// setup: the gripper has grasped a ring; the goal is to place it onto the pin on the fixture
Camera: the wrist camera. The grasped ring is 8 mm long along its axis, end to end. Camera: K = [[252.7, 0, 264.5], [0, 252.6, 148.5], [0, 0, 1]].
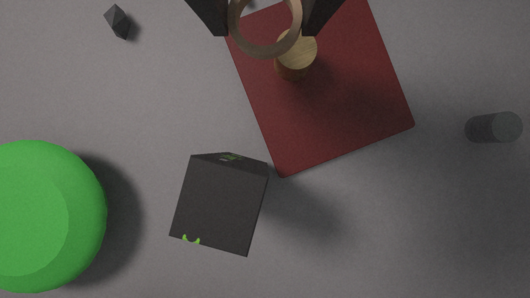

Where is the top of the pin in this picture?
[296, 48]
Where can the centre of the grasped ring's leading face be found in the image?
[265, 23]
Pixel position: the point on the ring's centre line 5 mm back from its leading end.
[264, 18]
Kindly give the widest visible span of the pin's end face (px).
42
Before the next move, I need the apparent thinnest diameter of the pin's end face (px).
41
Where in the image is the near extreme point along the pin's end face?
[293, 69]
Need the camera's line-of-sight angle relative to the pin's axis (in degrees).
23
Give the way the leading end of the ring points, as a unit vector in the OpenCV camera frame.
[0.11, -0.06, 0.99]
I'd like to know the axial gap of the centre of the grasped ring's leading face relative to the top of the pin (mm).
28.2
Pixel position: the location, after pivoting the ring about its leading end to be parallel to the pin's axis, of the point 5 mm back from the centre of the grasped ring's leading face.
[265, 18]
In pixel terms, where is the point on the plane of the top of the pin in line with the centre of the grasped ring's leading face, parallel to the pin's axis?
[265, 47]
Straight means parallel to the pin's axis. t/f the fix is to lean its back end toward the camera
false
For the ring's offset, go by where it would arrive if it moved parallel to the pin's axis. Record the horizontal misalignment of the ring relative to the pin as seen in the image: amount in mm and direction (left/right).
17.9 mm left
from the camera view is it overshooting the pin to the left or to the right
to the left
